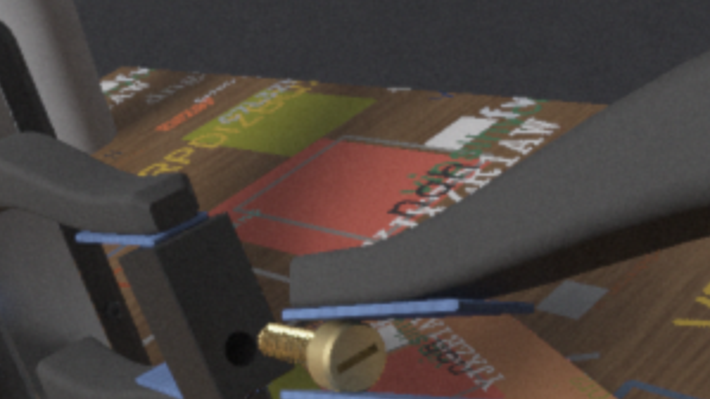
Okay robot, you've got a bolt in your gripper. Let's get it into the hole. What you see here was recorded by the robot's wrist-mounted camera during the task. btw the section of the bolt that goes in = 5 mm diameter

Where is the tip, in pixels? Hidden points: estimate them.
(272, 340)
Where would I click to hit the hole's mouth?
(240, 349)
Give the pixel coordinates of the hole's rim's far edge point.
(256, 348)
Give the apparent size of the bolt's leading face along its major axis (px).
33 px
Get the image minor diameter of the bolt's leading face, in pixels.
28 px
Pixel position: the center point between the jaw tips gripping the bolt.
(315, 355)
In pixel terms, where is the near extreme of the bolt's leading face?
(258, 340)
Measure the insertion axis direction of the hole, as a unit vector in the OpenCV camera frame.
[-0.40, -0.02, 0.92]
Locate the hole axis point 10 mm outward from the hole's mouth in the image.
(270, 349)
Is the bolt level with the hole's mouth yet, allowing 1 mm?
no
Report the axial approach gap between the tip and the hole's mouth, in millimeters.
10.7 mm
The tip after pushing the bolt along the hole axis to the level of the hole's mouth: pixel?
(240, 340)
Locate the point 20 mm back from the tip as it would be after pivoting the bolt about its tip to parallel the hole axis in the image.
(347, 338)
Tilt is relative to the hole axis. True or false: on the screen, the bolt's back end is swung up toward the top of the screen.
False
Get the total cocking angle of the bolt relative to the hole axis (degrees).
7°
